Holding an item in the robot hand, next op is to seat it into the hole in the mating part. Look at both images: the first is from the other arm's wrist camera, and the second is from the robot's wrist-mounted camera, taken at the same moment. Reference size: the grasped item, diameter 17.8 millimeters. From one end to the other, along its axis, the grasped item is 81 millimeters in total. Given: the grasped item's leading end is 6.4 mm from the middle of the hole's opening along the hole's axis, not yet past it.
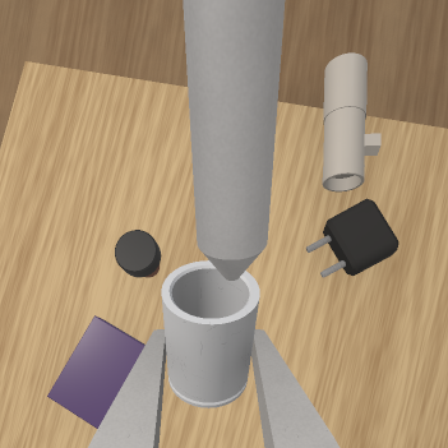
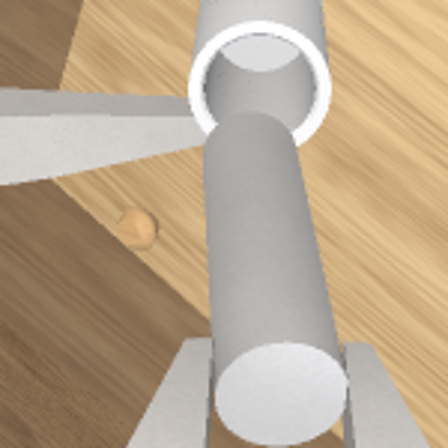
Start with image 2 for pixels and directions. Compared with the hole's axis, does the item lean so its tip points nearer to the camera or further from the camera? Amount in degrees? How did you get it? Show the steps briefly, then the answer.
If it were straight, the item would be seen about 27° from end-on
It's seen about 25° from end-on
Its tail end leans 27 - 25 = 2° nearer to the camera, so its tip points further from the camera
Answer: further, 2 degrees
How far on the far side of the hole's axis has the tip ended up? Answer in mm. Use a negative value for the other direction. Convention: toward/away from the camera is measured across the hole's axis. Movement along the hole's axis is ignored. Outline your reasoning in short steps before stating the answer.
Image 2: tip at [246, 132], hole at [259, 92]
Image 1: tip at [231, 276], hole at [210, 290]
Let g be the gap along the axis, d the offset away from image 2's camera, and s the offset to the right in image 2
s ≈ -2.4 mm
In image 2 it looks 7.6 mm out along the axis: 0.42 g + 0.91 d + 0.01 s = 7.6
In image 1 it looks 3.8 mm out along the axis: 0.77 g + 0.07 d + 0.63 s = 3.8
Solving: g = 6.4 mm, d = 5.4 mm
Answer: 5.4
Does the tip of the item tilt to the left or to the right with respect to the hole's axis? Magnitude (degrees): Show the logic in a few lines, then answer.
Tip at [246, 132]
50 mm back along its center line: [264, 269]
If it were straight, that would be at [241, 282]
The difference has a component of 23.2 px to the right
At about 6.35 px/mm, that's 23.2 / 6.35 = 3.7 mm
Its tail end leans asin(3.7 / 50) = 4° that way, so its tip points to the left
Answer: left, 4 degrees
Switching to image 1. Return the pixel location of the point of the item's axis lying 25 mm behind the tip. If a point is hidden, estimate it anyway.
[232, 184]
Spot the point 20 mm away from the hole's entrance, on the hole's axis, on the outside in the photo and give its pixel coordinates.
[212, 227]
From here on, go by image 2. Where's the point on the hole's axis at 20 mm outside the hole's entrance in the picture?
[258, 141]
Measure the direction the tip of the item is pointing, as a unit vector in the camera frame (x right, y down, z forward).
[-0.06, -0.64, 0.77]
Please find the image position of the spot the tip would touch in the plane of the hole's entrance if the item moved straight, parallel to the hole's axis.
[247, 117]
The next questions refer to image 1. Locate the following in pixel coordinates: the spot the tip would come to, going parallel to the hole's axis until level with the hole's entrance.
[230, 294]
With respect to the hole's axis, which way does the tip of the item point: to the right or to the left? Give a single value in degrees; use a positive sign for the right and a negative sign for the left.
3
